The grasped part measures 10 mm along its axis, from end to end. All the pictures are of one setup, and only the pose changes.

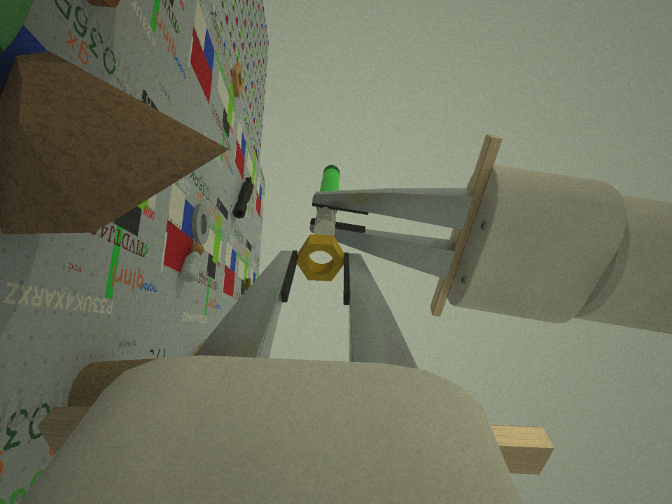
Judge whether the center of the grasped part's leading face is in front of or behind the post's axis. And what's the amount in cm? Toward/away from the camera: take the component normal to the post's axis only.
0.00 cm
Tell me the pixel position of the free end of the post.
(324, 230)

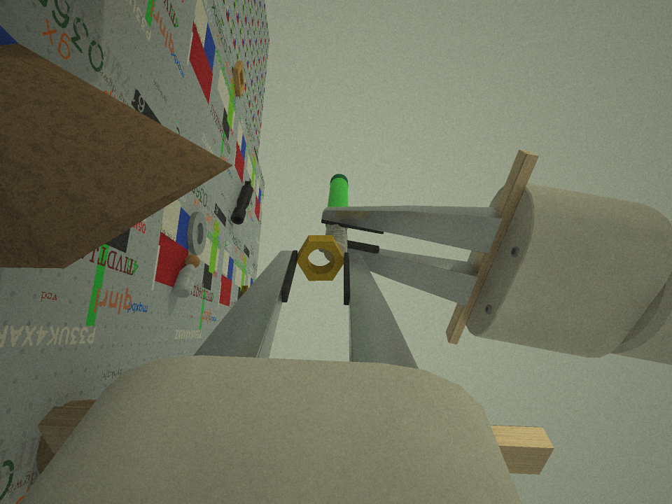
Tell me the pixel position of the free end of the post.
(335, 252)

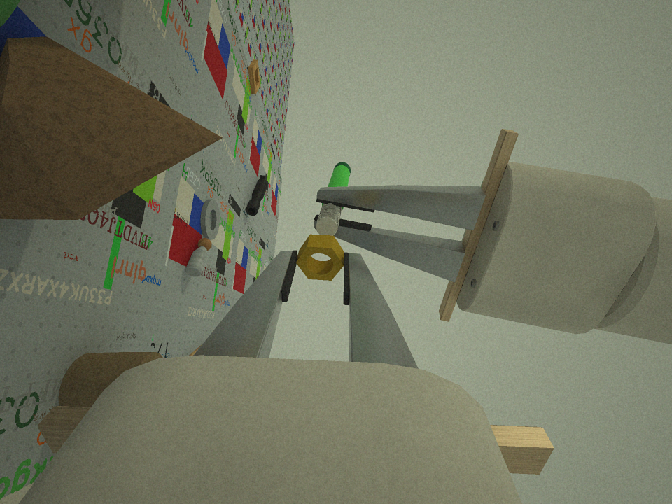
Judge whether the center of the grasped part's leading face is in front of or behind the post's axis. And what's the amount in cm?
Behind, 0.37 cm
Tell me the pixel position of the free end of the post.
(326, 227)

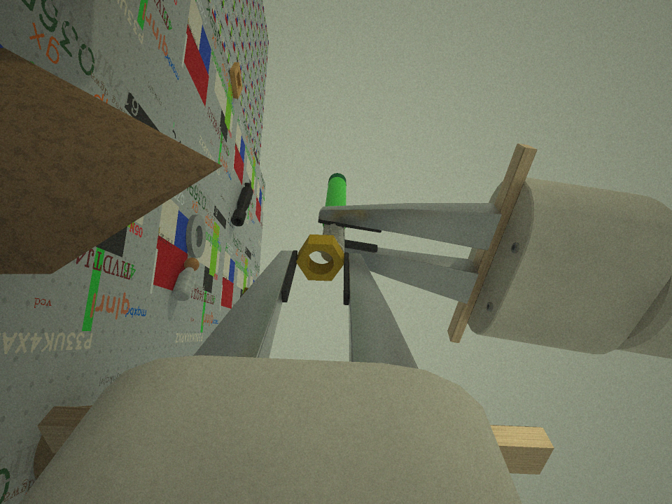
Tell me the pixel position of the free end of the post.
(332, 252)

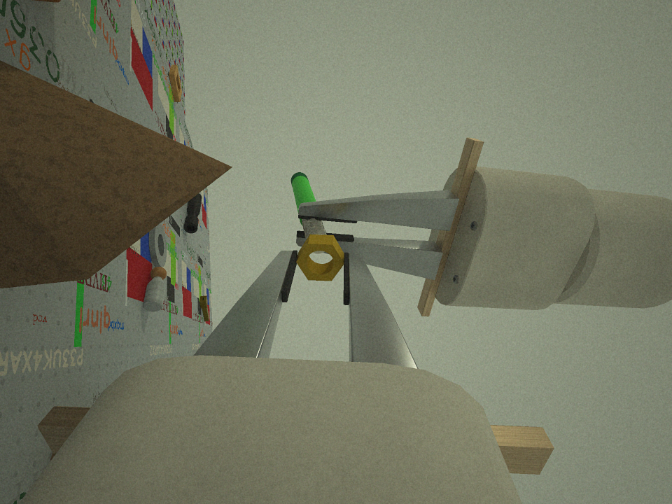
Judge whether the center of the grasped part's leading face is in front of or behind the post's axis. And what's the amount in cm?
In front, 0.25 cm
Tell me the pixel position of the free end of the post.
(318, 244)

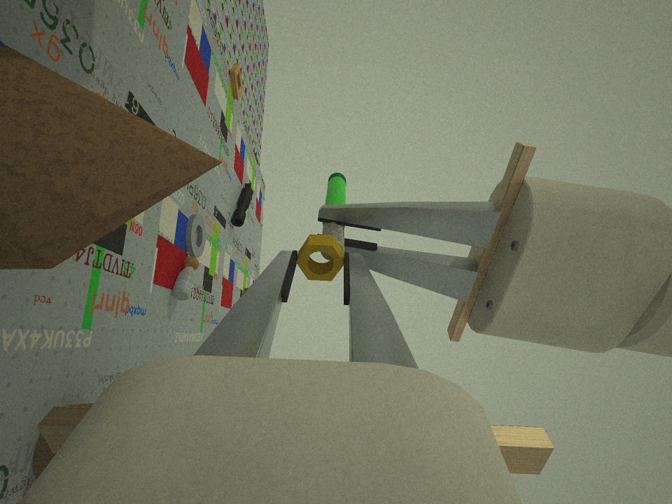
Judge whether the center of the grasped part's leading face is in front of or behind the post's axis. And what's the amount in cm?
Behind, 0.09 cm
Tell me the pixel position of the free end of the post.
(332, 250)

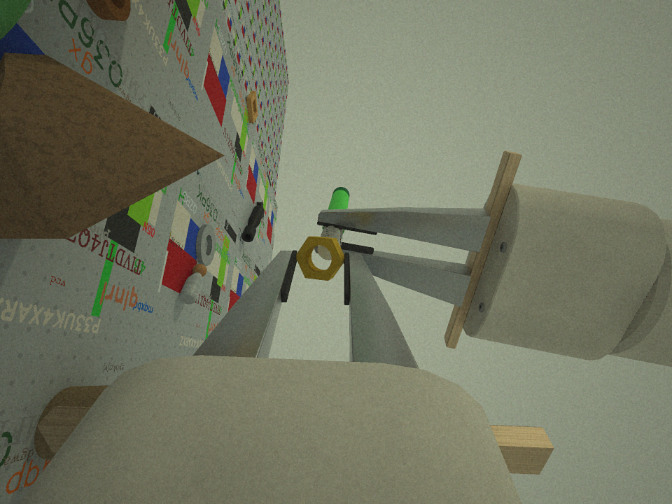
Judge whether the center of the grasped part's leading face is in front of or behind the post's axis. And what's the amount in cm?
In front, 0.01 cm
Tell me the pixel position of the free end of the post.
(328, 250)

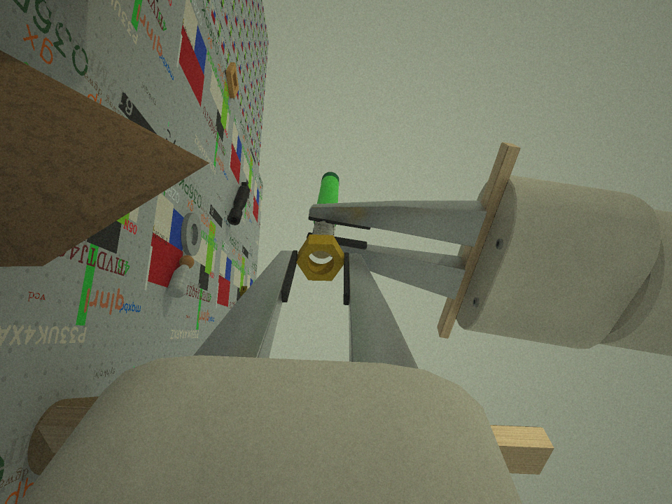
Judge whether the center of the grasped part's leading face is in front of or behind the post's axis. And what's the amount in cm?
In front, 0.02 cm
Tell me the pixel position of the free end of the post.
(321, 248)
